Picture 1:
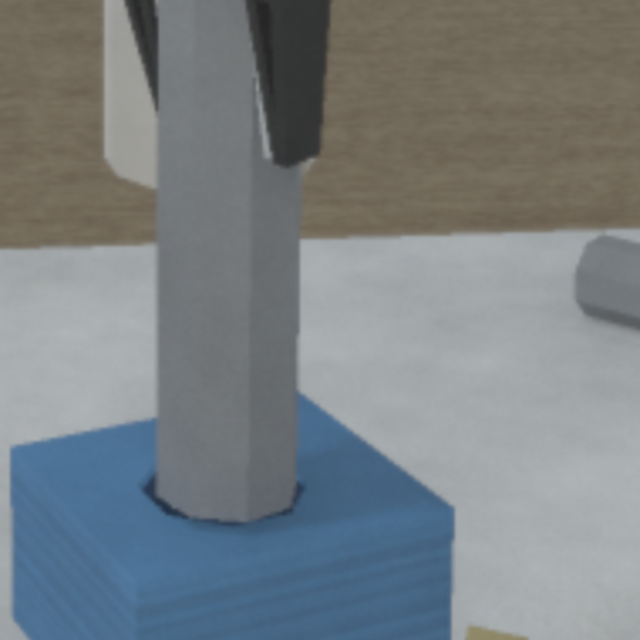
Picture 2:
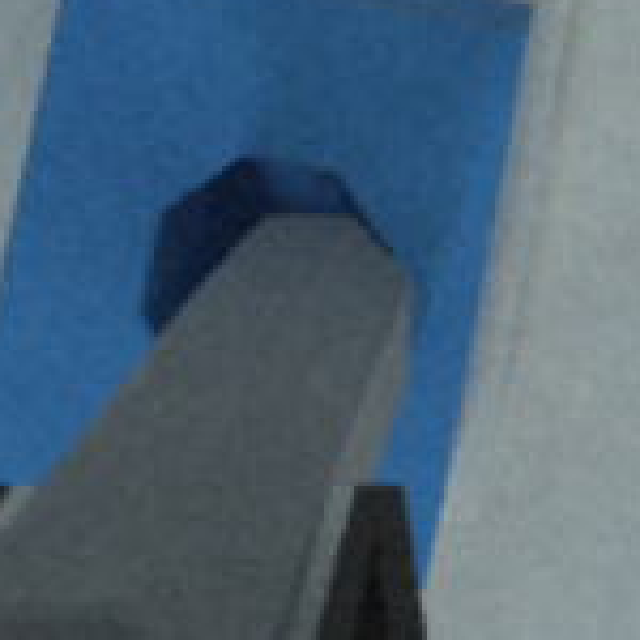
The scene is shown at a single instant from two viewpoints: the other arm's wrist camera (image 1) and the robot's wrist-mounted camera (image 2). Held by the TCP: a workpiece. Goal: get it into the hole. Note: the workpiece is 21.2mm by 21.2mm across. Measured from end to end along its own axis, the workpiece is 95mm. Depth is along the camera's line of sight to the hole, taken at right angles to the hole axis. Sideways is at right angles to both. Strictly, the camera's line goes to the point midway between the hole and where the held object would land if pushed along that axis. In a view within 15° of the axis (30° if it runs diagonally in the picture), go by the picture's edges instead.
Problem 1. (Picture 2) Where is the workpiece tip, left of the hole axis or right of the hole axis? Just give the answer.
right
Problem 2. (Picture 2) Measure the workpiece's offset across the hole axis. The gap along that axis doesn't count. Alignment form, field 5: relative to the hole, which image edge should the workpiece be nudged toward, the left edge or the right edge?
Left edge
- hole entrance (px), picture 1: (223,485)
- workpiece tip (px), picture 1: (227,491)
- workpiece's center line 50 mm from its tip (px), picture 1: (229,187)
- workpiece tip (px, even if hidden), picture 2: (308,322)
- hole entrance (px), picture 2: (264,285)
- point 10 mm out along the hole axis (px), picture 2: (246,311)
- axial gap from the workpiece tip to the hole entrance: 1.8 mm
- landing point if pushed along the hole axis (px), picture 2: (310,317)
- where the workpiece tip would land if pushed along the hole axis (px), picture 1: (227,502)
